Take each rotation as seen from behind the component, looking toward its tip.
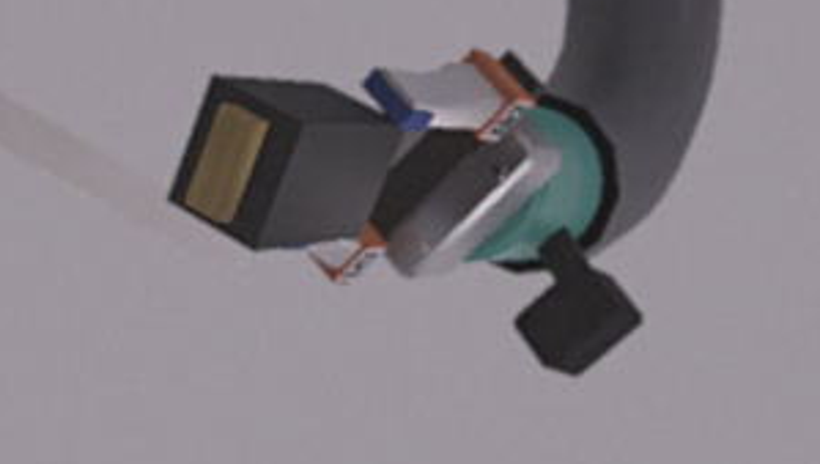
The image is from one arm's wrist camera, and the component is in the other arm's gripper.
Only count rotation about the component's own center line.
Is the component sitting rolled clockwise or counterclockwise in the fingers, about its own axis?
clockwise
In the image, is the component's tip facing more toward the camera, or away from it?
toward
